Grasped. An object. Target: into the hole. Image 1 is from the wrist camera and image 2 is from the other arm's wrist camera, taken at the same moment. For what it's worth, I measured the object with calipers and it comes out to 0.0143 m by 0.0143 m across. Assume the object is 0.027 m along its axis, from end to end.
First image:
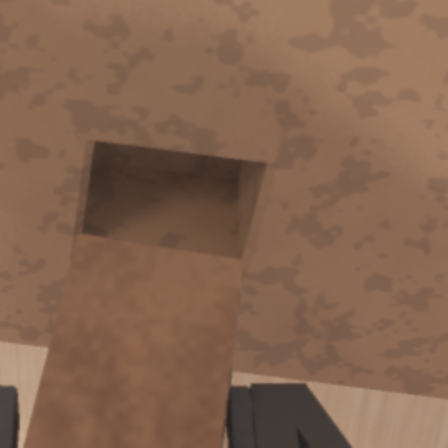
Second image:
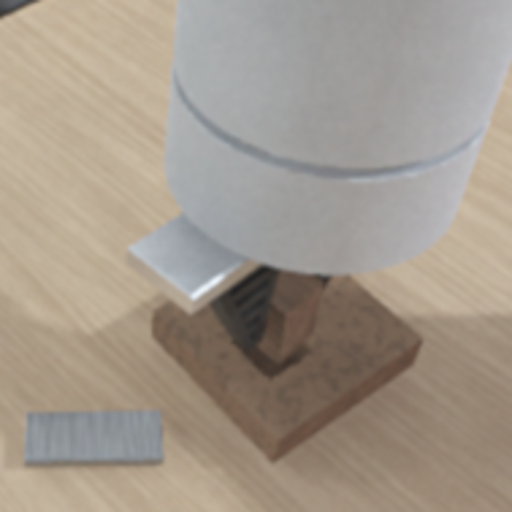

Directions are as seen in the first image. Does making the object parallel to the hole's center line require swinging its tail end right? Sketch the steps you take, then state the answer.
Tip at [159, 293]
10 mm back along its center line: [139, 399]
If it were straight, that would be at [153, 398]
The difference has a component of 14.2 px left
At about 12.13 px/mm, that's 14.2 / 12.13 = 1.2 mm
Its tail end leans asin(1.2 / 10) = 7° that way, so its tip points right
Final answer: Yes
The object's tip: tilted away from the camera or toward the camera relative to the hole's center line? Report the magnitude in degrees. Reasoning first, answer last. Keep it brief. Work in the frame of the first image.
Tip at [159, 293]
10 mm back along its center line: [139, 399]
If it were straight, that would be at [153, 398]
The difference has a component of 3.0 px away from the camera
At about 6.84 px/mm, that's 3.0 / 6.84 = 0.4 mm
Its tail end leans asin(0.4 / 10) = 2° that way, so its tip points toward the camera
Final answer: Toward, 2°
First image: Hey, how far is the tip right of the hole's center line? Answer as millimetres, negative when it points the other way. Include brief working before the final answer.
Tip at [159, 293], hole at [169, 214]
Gap along the axis ≈ 8.1 mm
Pushed straight in, it lands at [163, 220]
Its miss has a component of 6.0 px left
Scale that way ≈ 10.58 px/mm
Offset = 6.0 / 10.58 = 0.6 mm
Final answer: -0.6
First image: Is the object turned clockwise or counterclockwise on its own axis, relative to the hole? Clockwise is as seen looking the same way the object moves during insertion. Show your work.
Across its tip, its midline runs from [80, 280] to [239, 307]
Matched to the hole, that would run from [81, 275] to [238, 312]
So it's rolled about 6° counterclockwise
Final answer: Counterclockwise
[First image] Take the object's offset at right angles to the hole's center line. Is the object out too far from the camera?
Yes
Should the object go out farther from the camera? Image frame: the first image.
No
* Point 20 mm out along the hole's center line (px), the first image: [159, 415]
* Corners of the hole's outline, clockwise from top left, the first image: [93, 146], [267, 168], [239, 276], [78, 255]
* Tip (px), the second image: [277, 333]
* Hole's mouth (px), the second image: [273, 346]
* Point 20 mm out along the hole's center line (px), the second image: [281, 304]
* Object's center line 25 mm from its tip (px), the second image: [283, 286]
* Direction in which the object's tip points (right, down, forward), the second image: [0.09, 0.54, 0.84]
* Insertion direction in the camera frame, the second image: [0.03, 0.63, 0.78]
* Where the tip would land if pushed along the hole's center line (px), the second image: [274, 349]
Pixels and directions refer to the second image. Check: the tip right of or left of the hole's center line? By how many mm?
Right, 0.4 mm
